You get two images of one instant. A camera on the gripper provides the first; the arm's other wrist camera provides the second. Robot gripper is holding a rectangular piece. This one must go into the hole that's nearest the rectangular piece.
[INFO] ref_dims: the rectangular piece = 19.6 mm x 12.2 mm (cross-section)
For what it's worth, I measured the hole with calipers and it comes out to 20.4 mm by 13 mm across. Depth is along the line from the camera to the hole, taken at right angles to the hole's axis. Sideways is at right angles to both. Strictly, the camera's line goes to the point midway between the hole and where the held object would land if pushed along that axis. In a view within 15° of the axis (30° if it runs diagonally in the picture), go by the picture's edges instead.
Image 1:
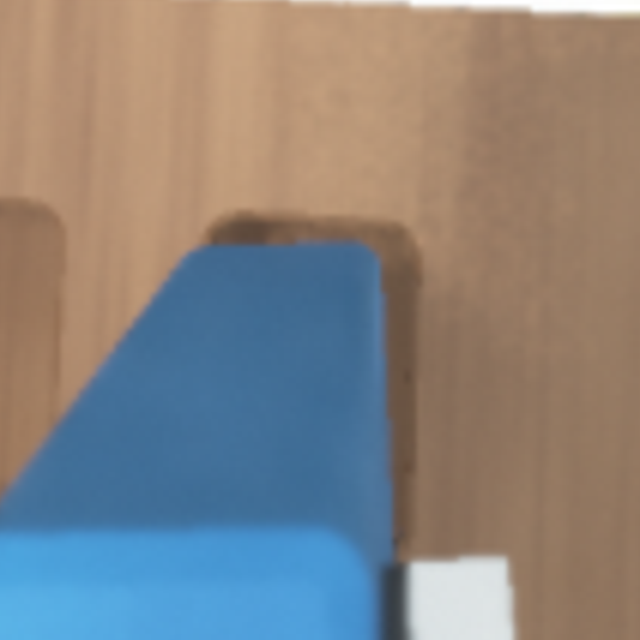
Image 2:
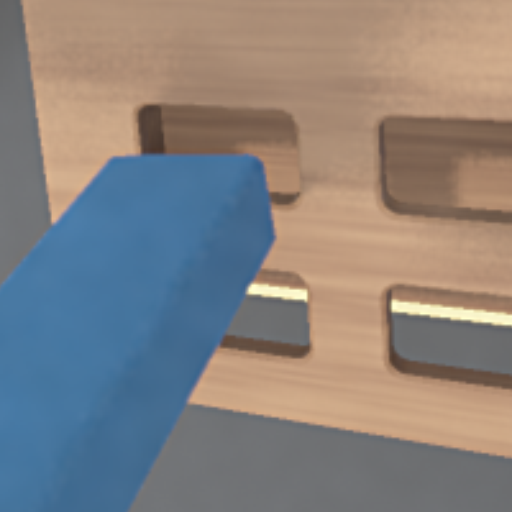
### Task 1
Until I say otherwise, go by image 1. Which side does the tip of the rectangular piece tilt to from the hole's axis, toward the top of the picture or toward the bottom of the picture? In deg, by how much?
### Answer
0 deg
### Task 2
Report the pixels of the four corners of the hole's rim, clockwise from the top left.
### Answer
(209, 217), (414, 228), (403, 564), (194, 550)
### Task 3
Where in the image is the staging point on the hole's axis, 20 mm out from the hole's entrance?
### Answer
(292, 437)
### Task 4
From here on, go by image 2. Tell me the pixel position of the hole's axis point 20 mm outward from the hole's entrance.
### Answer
(165, 227)
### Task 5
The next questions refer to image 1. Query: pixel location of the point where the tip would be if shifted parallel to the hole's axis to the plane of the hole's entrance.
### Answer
(291, 387)
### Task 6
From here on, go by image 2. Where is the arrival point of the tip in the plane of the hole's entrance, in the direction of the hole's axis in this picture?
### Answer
(215, 161)
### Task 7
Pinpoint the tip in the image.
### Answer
(192, 196)
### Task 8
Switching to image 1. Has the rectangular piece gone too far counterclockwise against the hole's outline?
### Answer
Yes
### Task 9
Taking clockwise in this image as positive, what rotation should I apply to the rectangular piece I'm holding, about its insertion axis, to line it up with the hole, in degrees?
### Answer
+5°
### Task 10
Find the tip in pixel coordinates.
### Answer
(284, 411)
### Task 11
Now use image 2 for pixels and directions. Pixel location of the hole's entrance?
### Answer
(215, 155)
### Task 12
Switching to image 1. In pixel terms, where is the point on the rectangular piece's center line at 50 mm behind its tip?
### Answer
(242, 582)
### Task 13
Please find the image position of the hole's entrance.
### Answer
(305, 388)
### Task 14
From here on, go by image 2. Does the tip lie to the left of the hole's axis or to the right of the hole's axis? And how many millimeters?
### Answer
right, 0.5 mm
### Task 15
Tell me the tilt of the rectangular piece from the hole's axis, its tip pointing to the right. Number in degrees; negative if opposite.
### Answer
0
